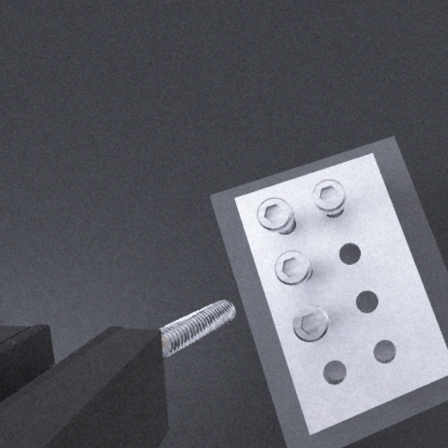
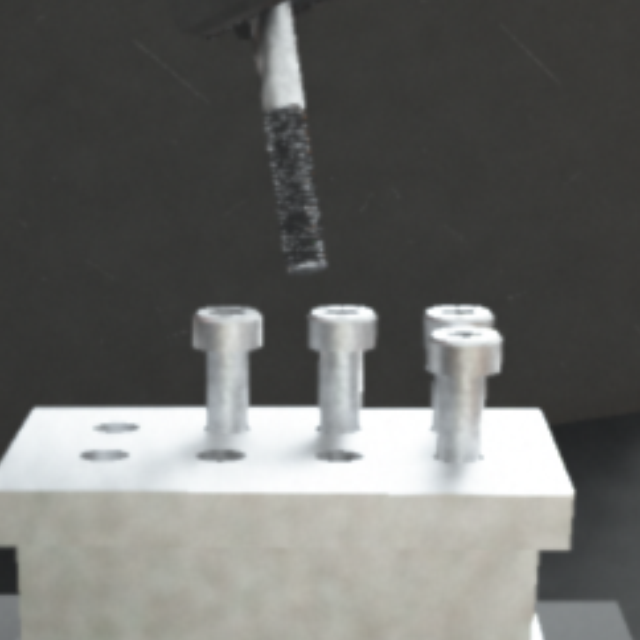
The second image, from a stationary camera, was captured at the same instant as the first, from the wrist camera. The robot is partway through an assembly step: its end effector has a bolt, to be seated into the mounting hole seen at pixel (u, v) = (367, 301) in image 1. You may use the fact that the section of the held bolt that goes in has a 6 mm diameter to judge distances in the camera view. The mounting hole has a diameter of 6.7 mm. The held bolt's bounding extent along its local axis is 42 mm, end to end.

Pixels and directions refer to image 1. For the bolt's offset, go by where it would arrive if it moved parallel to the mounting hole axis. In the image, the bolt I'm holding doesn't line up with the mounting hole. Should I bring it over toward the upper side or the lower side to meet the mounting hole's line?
upper
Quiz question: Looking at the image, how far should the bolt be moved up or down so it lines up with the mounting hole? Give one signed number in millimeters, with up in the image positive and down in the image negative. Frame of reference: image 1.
+2.3 mm
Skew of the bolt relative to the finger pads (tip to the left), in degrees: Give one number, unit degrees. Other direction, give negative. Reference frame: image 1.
-12
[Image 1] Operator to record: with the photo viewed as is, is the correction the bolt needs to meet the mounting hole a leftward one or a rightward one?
Rightward
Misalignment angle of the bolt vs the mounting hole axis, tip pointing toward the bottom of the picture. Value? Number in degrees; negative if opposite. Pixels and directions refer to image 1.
-16
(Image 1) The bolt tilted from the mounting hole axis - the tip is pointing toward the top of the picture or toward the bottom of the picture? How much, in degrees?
Up, 16°
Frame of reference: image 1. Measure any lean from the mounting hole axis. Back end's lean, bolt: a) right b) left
b
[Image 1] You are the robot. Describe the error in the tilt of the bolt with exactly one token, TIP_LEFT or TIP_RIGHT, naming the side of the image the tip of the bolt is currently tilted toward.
TIP_RIGHT
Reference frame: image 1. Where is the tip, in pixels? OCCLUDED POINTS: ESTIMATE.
(225, 311)
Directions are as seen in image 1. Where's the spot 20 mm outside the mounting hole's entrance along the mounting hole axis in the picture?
(367, 301)
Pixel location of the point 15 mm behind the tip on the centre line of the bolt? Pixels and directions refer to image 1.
(182, 332)
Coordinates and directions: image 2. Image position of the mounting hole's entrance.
(221, 455)
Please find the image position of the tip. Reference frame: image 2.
(306, 270)
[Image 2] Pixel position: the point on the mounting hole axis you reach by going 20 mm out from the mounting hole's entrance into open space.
(221, 299)
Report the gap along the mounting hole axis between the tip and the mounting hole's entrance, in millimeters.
18.3 mm
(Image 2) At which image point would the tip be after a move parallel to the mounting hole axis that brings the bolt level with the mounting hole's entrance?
(304, 399)
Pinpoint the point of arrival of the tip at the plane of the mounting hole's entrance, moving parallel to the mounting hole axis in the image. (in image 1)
(246, 309)
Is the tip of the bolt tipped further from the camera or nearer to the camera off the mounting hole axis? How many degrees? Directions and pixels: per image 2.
Nearer, 20°
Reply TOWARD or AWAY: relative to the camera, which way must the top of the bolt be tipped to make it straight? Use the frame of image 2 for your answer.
TOWARD
